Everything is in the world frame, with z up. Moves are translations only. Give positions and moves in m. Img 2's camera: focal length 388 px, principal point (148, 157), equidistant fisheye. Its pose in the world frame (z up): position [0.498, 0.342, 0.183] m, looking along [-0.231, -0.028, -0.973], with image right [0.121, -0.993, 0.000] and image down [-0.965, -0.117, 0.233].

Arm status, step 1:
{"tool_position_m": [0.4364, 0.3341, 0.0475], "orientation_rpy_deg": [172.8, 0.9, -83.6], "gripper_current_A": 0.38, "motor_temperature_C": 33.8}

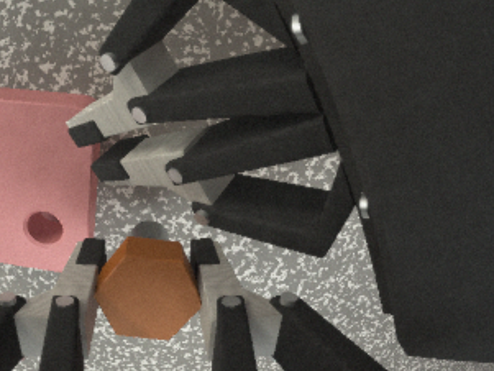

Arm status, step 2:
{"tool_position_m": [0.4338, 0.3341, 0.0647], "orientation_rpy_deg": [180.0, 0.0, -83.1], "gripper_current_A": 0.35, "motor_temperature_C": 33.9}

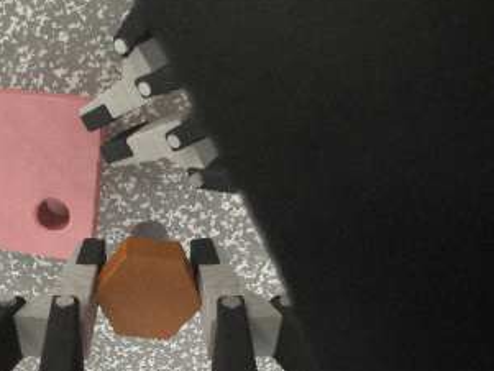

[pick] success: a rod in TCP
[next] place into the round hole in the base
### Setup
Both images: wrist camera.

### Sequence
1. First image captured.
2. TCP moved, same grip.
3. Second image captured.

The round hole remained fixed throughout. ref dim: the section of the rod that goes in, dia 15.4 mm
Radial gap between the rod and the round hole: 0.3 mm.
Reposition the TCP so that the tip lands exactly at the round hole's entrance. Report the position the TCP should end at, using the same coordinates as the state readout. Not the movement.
[0.4277, 0.3778, 0.0426]
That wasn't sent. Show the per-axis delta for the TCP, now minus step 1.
[-0.0026, 0.0000, 0.0172]
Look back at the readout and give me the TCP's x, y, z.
[0.4338, 0.3341, 0.0647]
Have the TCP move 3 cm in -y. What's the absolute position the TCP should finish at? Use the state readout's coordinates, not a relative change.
[0.4338, 0.3041, 0.0647]
